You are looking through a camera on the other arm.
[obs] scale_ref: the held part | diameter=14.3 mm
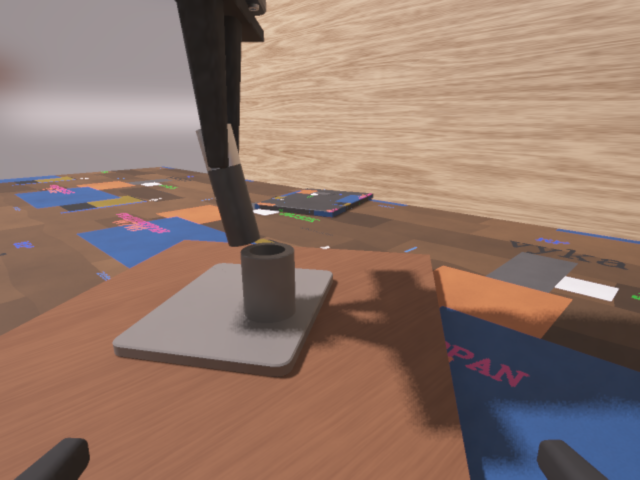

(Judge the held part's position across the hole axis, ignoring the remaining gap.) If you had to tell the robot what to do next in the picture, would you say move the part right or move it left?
I'd say move it right.

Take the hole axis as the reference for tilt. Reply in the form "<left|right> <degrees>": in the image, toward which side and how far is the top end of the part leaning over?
left 11

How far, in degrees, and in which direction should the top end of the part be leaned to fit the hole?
11° to the right

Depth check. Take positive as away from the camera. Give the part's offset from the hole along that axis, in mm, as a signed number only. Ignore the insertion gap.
+8.7

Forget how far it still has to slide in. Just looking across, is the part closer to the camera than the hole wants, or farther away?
farther away
